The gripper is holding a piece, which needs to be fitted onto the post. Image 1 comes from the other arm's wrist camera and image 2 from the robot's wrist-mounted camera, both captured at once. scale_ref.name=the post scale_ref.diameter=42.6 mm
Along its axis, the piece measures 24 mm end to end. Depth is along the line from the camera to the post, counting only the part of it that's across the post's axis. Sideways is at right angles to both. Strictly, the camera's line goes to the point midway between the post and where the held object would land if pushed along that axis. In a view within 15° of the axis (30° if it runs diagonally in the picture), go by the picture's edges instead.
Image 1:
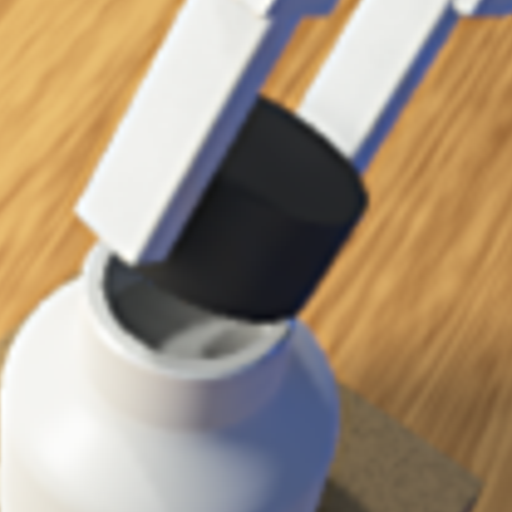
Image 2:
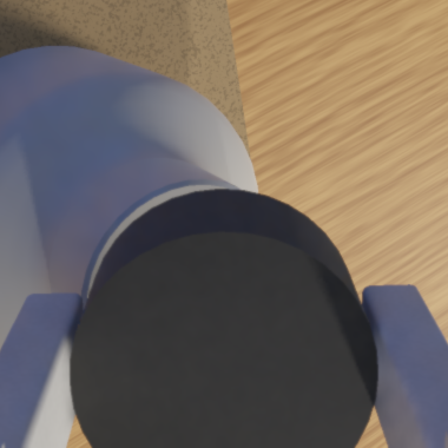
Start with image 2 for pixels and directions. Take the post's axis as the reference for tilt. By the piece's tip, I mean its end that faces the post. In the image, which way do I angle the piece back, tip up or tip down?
Tip down

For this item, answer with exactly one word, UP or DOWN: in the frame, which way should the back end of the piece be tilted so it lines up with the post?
UP

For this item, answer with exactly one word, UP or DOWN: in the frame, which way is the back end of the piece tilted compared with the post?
DOWN

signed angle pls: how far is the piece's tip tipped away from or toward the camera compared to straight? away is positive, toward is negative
+21.4°
